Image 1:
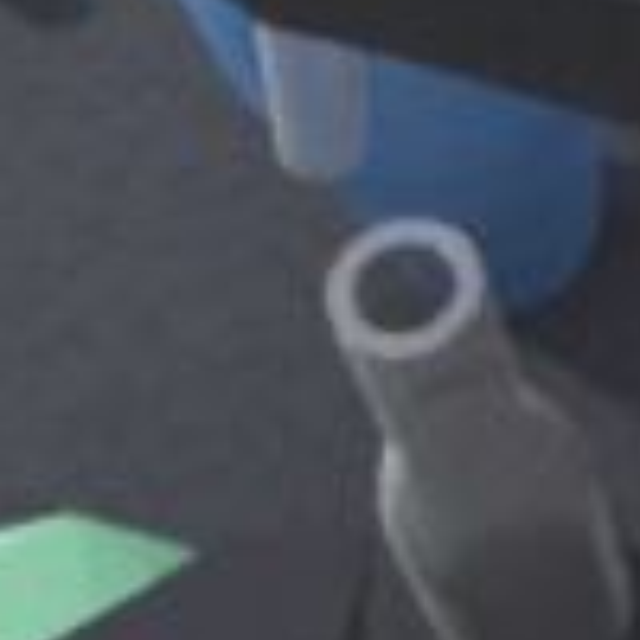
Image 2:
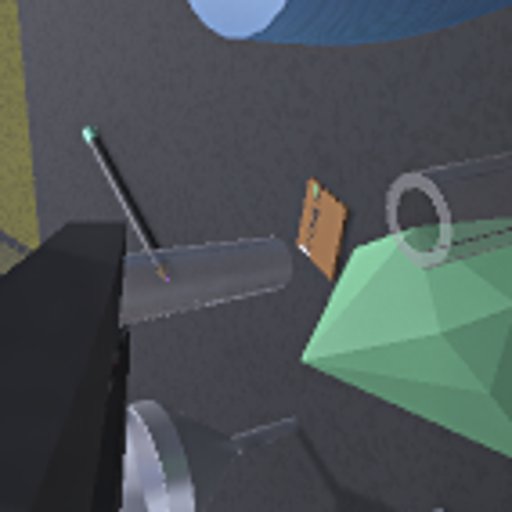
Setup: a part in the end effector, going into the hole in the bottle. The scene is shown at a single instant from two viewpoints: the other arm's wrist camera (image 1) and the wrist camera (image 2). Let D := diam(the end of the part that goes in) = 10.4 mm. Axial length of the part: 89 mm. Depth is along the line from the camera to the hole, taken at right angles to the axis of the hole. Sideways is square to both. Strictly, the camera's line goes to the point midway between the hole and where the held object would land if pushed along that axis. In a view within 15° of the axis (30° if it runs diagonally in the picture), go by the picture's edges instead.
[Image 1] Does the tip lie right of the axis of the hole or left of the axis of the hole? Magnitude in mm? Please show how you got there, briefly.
Tip at (322, 146), hole at (404, 287)
Gap along the axis ≈ 30.5 mm
Pushed straight in, it lands at (388, 300)
Its miss has a component of 19.7 px left
Scale that way ≈ 9.28 px/mm
Offset = 19.7 / 9.28 = 2.1 mm
Final answer: Left, 2.1 mm
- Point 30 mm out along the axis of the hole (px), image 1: (341, 134)
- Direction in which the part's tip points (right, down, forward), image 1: [-0.07, 0.61, 0.79]
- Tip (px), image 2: (275, 262)
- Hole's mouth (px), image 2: (417, 220)
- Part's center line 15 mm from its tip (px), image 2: (202, 275)
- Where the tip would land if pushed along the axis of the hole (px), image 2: (413, 229)
